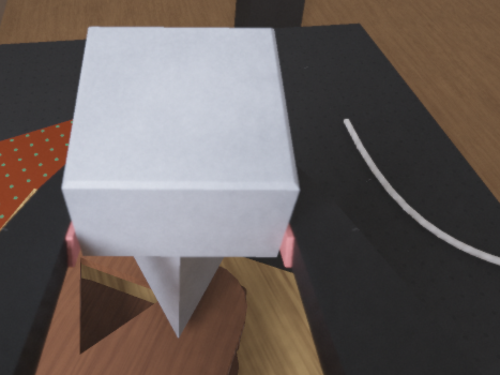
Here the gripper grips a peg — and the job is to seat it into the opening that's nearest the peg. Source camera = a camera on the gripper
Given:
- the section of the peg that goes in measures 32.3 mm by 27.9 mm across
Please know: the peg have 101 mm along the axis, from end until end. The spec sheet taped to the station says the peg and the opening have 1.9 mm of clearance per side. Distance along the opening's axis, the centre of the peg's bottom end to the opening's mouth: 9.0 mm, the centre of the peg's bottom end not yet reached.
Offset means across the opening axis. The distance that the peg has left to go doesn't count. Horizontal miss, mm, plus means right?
24.1 mm
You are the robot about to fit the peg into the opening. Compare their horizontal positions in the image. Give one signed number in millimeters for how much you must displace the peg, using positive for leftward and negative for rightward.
+24.1 mm
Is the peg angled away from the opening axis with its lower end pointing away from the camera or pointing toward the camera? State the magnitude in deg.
12.5° away
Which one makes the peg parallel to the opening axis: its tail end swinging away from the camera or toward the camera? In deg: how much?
12.5° away
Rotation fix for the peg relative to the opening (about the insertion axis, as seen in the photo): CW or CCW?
CW
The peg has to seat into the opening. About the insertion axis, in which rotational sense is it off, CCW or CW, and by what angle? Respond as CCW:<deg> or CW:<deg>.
CCW:21.9
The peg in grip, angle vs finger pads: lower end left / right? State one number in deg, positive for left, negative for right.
0.5
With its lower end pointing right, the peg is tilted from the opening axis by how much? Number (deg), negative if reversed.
1.2
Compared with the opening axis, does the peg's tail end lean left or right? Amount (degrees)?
1.2° left
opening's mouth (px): (111, 298)
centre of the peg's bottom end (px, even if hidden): (178, 283)
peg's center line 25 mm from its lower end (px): (179, 252)
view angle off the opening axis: 33.2°
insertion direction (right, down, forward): [-0.01, 0.79, 0.61]
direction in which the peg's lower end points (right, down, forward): [-0.01, 0.64, 0.77]
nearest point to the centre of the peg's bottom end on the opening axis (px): (109, 283)
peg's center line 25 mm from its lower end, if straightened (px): (179, 237)
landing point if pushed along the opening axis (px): (178, 298)
